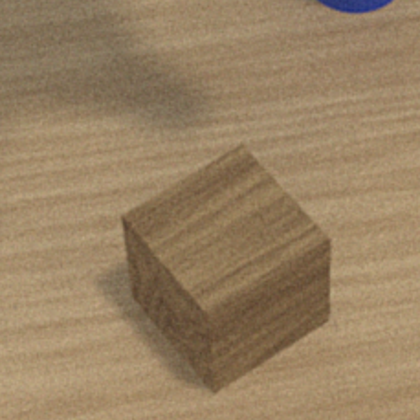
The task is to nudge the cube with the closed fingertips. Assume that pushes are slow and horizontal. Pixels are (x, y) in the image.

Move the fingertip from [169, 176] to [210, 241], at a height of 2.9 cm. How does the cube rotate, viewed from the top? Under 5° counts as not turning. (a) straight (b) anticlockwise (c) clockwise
a
